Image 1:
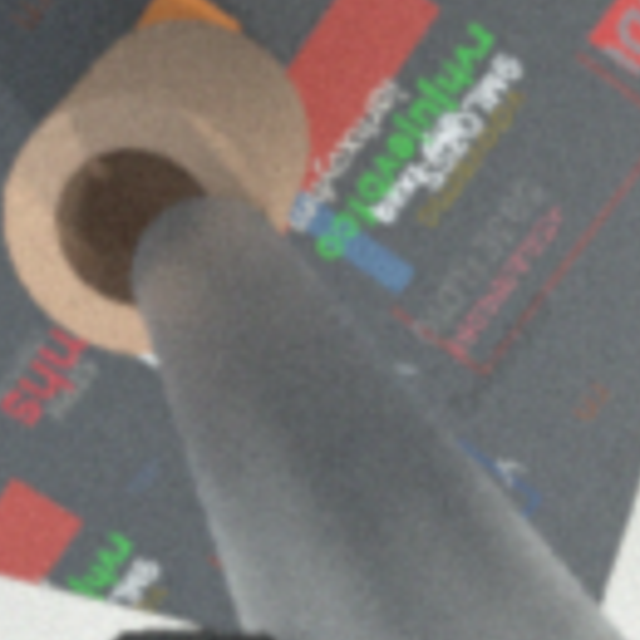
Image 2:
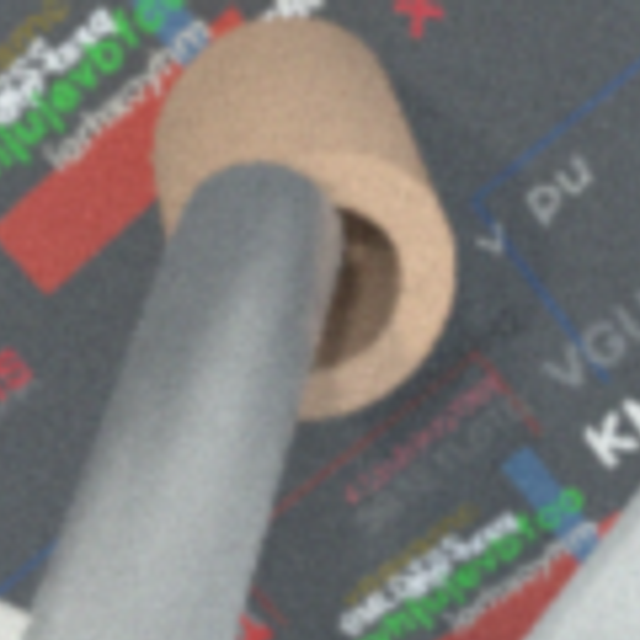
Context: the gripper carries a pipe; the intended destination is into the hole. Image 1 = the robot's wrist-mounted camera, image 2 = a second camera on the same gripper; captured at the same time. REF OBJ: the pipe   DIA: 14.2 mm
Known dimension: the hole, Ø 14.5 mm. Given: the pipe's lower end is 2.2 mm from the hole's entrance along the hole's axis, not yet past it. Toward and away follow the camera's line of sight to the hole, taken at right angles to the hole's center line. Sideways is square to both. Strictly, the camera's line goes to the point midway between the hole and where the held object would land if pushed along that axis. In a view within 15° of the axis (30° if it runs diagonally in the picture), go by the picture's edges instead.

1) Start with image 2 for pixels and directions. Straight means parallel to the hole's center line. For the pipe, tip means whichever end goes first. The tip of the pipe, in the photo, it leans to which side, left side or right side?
right
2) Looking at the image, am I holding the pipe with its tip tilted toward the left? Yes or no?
No
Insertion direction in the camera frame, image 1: [0.00, -0.48, 0.88]
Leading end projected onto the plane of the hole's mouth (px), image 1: (217, 270)
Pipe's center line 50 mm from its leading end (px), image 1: (278, 393)
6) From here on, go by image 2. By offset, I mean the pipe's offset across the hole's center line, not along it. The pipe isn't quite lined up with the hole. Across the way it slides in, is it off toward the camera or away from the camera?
toward
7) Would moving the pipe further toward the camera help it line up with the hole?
No
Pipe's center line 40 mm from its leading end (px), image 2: (169, 516)
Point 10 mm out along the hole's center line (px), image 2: (334, 342)
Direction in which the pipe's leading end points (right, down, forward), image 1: [-0.24, -0.33, 0.91]
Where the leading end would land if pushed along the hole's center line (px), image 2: (255, 234)
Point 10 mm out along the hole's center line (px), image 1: (115, 263)
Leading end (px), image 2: (258, 244)
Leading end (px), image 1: (213, 278)
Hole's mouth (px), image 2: (318, 291)
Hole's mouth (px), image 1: (137, 229)
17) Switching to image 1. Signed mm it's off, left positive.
-8 mm
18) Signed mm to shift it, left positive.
8 mm
